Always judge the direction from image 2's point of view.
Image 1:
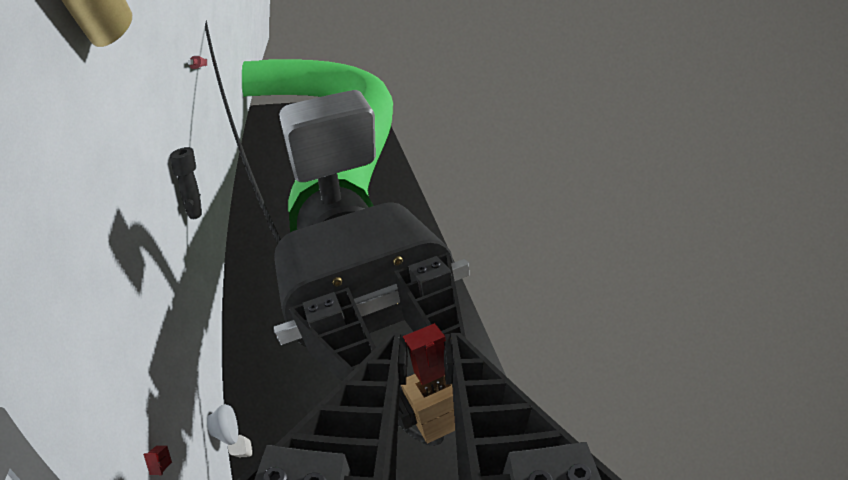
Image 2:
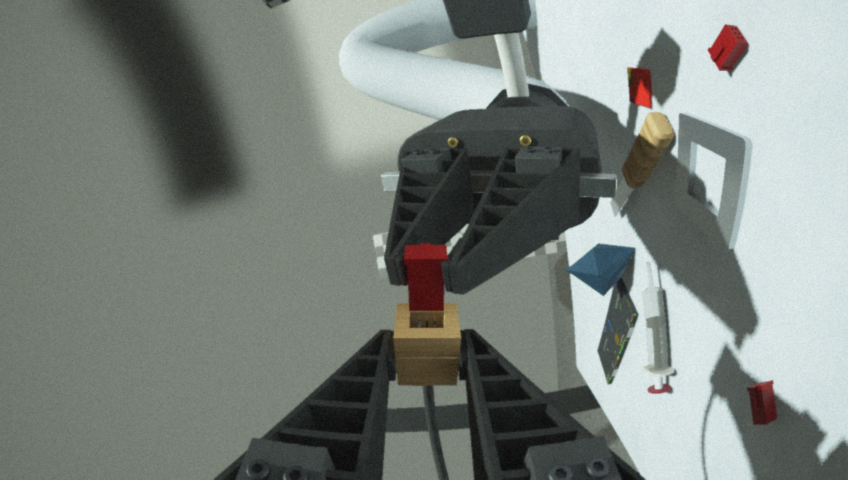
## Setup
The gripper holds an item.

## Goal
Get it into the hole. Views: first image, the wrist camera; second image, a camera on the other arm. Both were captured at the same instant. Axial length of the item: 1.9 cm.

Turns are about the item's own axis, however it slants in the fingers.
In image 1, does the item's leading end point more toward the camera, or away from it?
away
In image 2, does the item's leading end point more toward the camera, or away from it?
away
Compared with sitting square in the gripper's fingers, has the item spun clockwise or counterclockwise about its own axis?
counterclockwise
